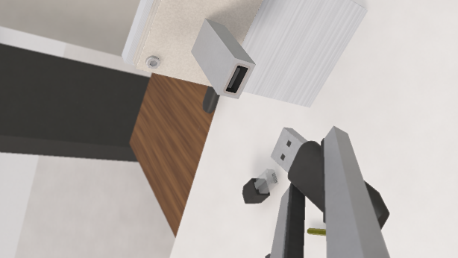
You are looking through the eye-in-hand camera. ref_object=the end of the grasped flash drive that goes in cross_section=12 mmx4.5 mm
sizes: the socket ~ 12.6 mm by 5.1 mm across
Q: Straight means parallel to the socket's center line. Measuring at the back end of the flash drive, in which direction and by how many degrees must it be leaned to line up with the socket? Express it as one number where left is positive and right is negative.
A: +10°
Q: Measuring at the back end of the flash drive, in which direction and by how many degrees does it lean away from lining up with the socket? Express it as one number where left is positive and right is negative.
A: -10°
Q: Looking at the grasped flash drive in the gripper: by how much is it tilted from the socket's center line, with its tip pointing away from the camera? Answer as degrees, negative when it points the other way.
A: 0
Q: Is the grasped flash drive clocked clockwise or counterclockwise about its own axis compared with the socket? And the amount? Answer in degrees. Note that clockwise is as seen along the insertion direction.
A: 0°
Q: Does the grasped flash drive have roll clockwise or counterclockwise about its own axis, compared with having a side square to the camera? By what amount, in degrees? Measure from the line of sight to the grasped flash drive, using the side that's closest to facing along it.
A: 26° counterclockwise
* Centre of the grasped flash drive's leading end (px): (281, 142)
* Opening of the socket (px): (236, 79)
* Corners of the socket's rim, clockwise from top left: (237, 65), (248, 68), (235, 93), (225, 90)
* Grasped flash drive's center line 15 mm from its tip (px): (307, 165)
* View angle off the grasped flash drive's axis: 49°
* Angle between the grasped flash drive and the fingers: 39°
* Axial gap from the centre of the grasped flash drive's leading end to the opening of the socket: 41.9 mm
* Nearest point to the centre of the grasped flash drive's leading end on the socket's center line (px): (281, 142)
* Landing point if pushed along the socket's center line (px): (236, 79)
